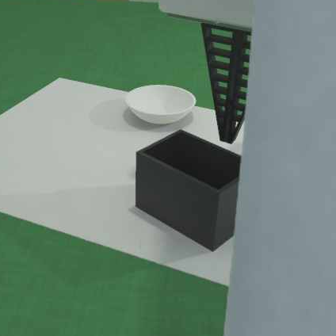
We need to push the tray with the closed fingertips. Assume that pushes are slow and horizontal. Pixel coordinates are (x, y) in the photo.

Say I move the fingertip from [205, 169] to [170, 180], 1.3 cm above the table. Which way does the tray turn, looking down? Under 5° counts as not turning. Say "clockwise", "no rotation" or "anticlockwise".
anticlockwise

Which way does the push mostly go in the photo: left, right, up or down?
left
